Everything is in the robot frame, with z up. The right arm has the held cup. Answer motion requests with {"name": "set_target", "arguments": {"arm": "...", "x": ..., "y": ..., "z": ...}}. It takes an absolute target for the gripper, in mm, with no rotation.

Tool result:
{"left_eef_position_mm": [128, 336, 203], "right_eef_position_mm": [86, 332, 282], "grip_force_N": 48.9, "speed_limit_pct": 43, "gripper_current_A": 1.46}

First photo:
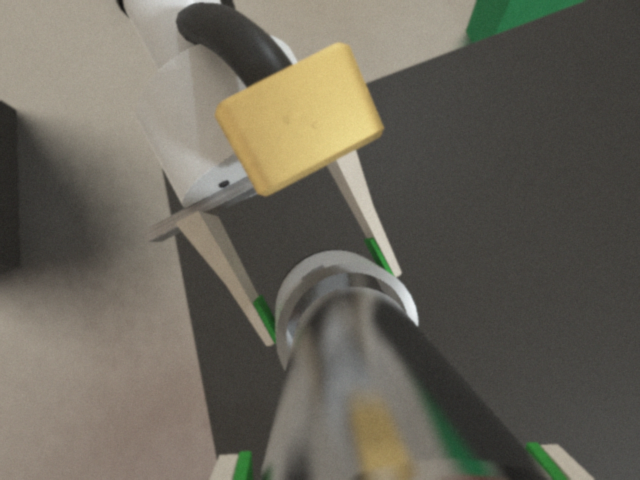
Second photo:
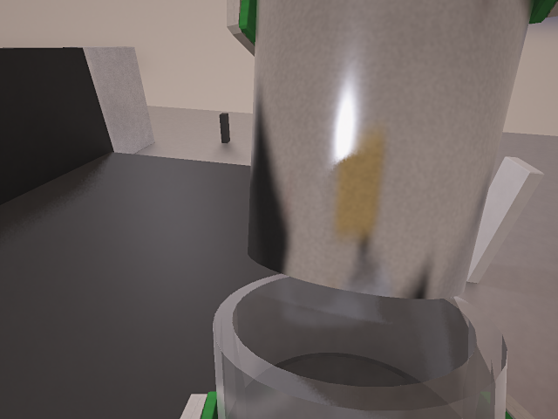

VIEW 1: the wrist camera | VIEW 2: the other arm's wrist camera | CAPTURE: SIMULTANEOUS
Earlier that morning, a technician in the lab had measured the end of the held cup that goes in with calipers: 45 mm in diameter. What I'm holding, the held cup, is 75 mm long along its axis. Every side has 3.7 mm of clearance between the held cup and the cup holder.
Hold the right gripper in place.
{"name": "set_target", "arguments": {"arm": "right", "x": 86, "y": 332, "z": 282}}
